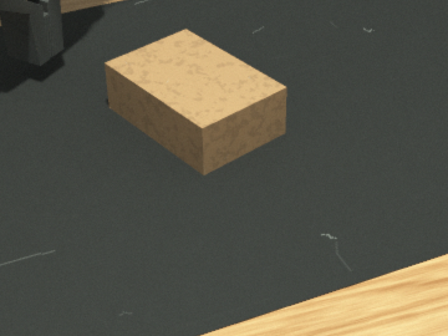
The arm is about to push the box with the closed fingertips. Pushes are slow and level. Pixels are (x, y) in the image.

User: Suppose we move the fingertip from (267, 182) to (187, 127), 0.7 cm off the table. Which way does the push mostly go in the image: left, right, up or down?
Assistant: left

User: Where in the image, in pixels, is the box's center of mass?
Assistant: (194, 97)

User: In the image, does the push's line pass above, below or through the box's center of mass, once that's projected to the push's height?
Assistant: Below it

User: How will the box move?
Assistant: It slides, and turns clockwise by about 15° (seen from above).
